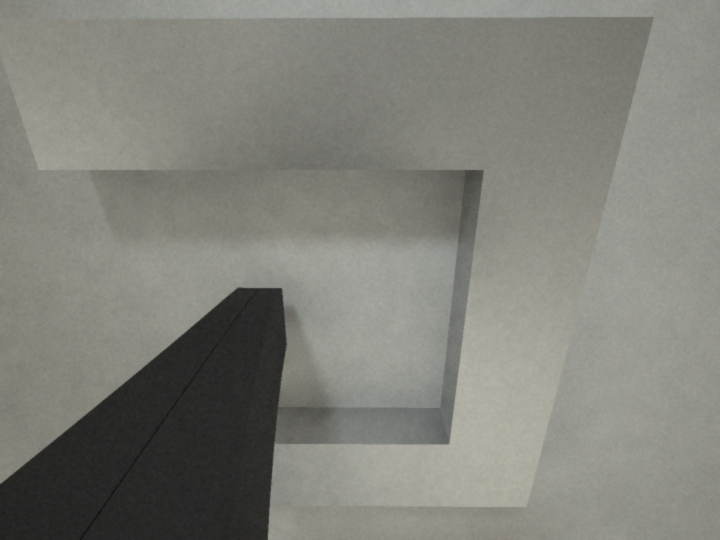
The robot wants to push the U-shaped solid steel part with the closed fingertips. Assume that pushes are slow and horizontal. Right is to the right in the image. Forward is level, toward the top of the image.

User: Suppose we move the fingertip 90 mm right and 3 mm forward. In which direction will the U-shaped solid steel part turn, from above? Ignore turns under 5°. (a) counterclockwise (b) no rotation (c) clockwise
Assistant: b
